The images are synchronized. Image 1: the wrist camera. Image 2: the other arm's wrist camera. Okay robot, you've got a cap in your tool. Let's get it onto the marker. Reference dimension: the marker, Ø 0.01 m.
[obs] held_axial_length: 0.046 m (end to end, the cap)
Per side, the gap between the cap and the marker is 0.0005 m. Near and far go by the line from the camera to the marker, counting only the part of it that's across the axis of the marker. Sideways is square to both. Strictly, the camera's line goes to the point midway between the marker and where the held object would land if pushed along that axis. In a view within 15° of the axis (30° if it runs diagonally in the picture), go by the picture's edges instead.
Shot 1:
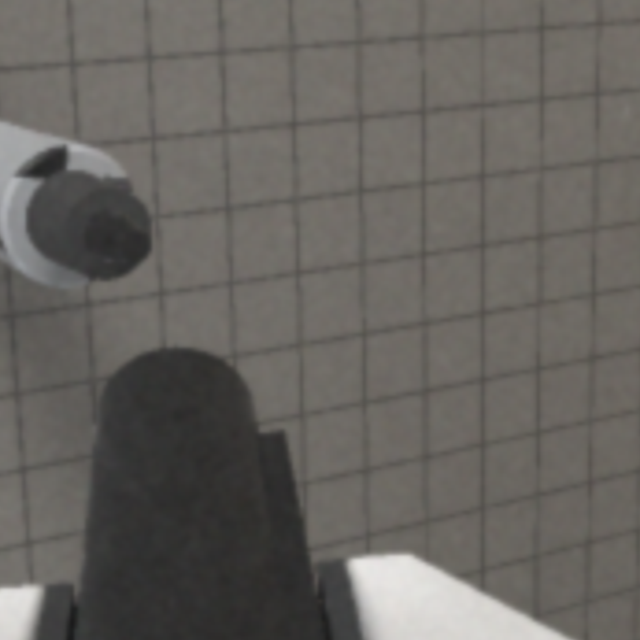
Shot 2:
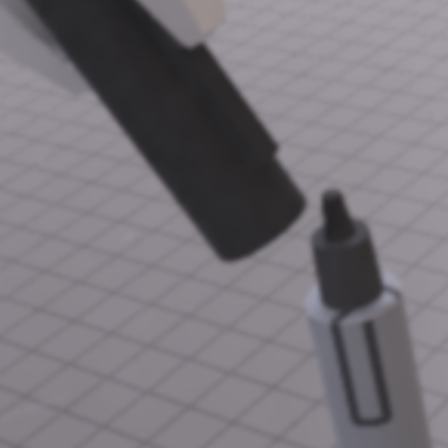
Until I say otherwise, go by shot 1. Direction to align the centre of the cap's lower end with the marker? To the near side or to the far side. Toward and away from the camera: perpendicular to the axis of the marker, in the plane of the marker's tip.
near side

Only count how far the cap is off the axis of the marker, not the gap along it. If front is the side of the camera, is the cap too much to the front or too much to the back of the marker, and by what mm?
Too much to the back, 11 mm.

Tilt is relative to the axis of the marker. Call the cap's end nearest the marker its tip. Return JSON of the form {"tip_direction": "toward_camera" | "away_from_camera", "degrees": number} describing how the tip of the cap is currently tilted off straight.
{"tip_direction": "away_from_camera", "degrees": 14}

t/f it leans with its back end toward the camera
true

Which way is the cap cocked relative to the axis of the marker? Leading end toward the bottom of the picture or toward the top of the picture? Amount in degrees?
up, 20 degrees

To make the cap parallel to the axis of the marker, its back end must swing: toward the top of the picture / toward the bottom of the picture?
up

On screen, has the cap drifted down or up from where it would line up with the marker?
Down

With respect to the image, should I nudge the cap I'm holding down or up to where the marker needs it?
up
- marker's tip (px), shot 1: (136, 246)
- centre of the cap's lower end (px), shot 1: (176, 418)
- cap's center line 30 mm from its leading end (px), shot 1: (181, 620)
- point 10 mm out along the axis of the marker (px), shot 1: (181, 266)
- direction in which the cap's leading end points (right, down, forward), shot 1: [0.01, -0.34, 0.94]
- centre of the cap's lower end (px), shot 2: (265, 230)
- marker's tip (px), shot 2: (331, 193)
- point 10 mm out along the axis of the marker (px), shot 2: (318, 134)
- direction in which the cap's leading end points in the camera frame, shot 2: [0.52, 0.81, 0.29]
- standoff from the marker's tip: 0.003 m
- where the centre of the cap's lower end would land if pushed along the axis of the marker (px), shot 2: (269, 249)
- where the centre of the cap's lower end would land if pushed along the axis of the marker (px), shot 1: (163, 409)
